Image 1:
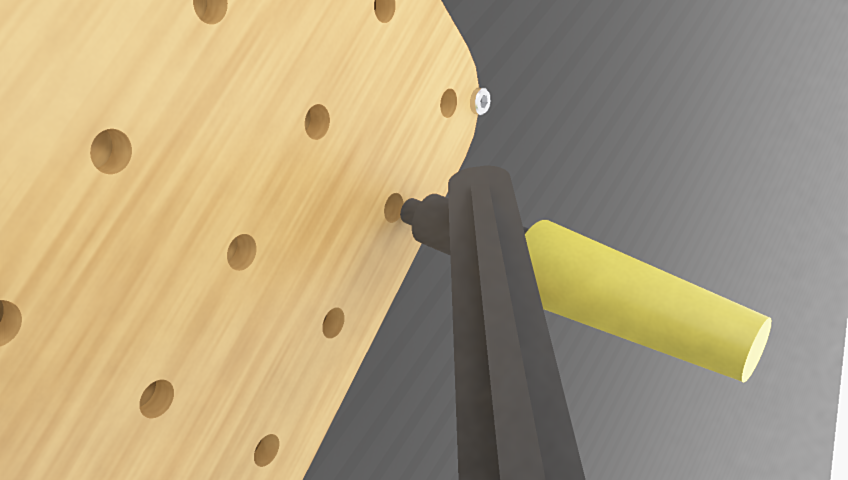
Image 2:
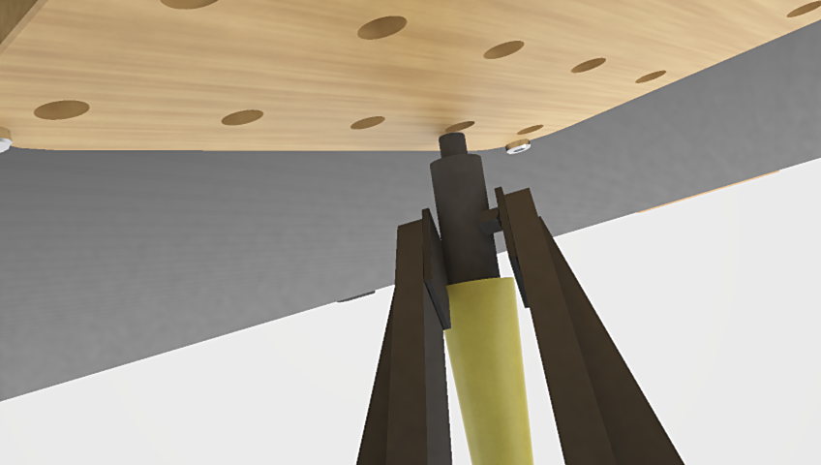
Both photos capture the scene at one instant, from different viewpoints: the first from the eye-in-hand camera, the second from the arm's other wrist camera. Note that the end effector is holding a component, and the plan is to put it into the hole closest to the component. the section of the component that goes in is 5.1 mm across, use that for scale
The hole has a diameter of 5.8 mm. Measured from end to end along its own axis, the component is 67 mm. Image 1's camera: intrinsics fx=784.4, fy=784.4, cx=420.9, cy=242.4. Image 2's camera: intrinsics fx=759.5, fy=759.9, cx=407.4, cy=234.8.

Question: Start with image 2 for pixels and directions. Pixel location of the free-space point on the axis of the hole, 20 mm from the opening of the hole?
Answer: [488, 230]
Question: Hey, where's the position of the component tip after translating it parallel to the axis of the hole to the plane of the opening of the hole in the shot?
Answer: [450, 134]
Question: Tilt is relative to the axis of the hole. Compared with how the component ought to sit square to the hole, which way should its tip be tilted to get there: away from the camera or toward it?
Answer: Toward it
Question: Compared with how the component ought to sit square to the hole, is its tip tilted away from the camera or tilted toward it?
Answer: Away from the camera
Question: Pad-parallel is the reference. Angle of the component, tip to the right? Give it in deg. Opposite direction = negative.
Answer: +6
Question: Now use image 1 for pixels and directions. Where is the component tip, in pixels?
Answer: [408, 210]
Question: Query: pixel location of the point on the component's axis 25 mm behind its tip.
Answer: [516, 253]
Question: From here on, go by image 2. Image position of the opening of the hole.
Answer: [459, 126]
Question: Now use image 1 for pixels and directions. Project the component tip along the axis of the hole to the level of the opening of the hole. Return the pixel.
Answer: [406, 209]
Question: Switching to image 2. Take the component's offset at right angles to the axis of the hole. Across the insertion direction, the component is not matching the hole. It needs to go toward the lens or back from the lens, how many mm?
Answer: Toward the lens, 4 mm.
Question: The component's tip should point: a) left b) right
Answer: a
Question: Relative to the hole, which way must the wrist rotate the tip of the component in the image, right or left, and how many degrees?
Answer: Left, 6 degrees
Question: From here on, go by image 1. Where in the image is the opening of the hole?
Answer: [393, 207]
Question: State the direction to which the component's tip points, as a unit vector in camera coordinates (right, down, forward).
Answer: [-0.77, -0.33, 0.55]
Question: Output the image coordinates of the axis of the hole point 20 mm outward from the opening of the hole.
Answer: [482, 228]
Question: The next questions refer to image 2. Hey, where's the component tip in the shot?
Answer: [451, 136]
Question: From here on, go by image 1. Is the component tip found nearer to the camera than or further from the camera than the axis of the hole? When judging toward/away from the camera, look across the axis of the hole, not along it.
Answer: Further
